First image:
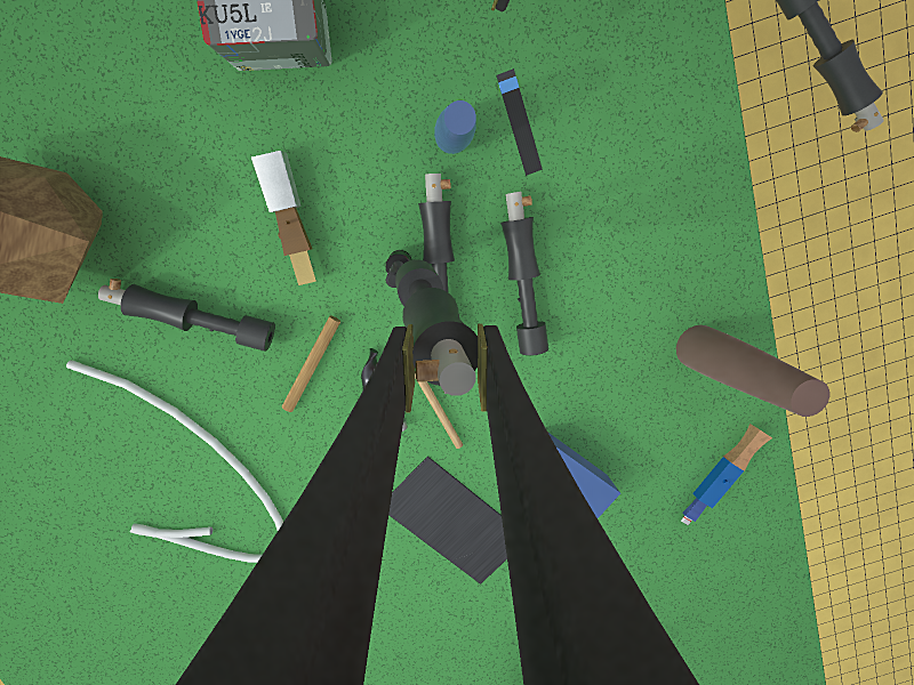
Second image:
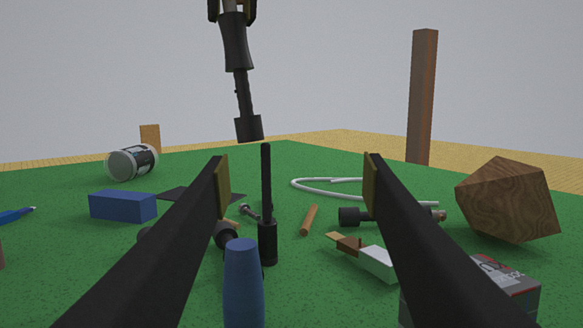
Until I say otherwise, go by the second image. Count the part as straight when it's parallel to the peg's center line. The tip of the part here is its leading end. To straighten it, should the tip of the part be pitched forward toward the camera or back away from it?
The tip should be pitched back away from the camera.
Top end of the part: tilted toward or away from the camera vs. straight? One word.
away
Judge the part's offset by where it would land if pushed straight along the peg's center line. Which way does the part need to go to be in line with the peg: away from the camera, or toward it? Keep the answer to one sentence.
It needs to go away from the camera.
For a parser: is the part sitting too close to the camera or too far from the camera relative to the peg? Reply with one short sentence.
It is too close to the camera.
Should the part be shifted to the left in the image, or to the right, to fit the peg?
It should be shifted to the right.
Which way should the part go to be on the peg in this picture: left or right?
right
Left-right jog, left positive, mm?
-9.3 mm
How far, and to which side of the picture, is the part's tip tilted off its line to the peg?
7° to the right
